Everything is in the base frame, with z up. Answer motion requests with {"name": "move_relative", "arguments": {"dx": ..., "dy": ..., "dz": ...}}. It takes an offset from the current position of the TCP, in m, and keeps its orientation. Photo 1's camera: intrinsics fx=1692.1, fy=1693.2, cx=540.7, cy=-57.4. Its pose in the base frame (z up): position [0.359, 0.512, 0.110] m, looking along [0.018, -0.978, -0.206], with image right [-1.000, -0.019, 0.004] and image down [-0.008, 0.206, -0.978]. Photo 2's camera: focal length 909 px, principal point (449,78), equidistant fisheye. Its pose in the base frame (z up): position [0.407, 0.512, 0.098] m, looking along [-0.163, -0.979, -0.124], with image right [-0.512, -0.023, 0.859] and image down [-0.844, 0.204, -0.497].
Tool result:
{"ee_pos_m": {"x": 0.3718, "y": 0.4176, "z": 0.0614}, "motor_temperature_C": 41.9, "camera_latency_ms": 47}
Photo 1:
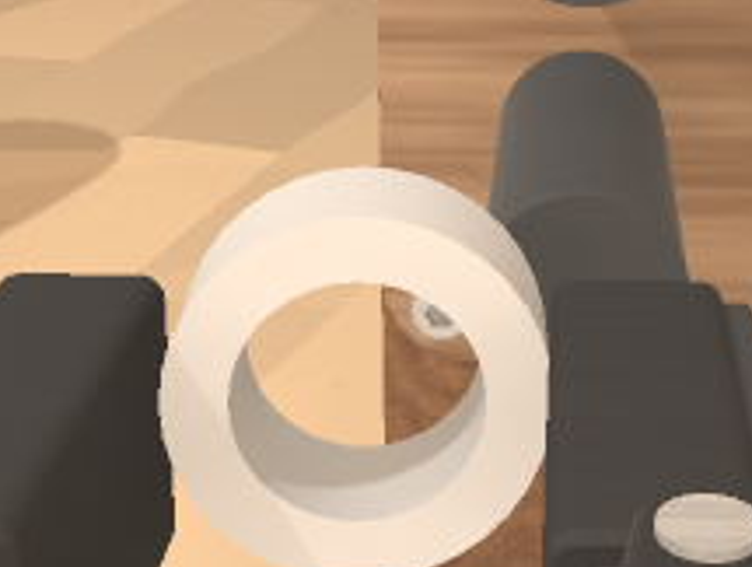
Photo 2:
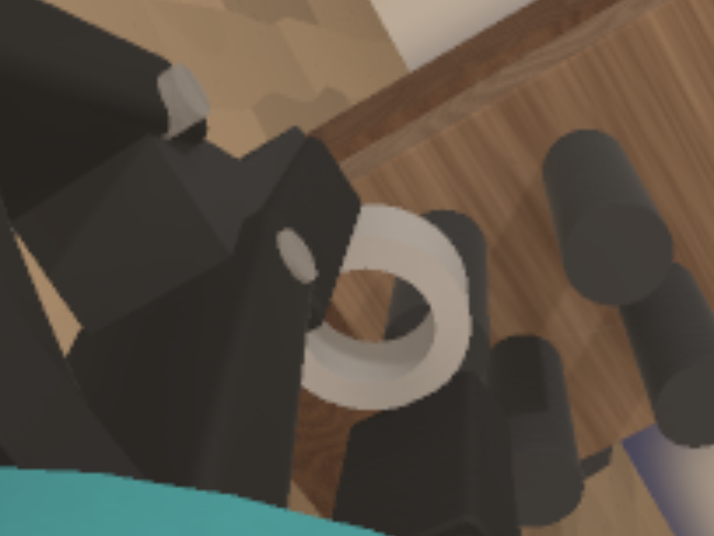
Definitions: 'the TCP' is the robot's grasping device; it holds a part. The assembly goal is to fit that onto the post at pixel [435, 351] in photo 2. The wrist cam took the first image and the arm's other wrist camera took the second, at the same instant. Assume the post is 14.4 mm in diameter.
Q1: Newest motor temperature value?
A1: 41.9 C
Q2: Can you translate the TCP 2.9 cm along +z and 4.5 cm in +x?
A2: {"name": "move_relative", "arguments": {"dx": 0.0450, "dy": 0.0000, "dz": 0.0290}}
